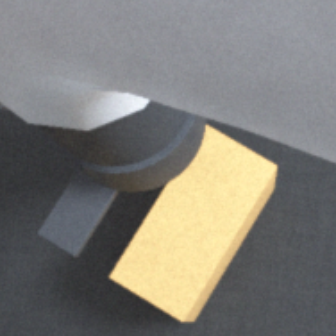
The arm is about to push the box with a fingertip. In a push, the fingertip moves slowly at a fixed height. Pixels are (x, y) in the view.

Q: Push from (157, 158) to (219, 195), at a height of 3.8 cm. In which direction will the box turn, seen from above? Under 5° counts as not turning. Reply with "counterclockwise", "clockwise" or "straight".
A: clockwise

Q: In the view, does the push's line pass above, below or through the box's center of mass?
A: Above it

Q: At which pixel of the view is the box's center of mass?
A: (199, 229)

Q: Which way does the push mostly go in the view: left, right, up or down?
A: right
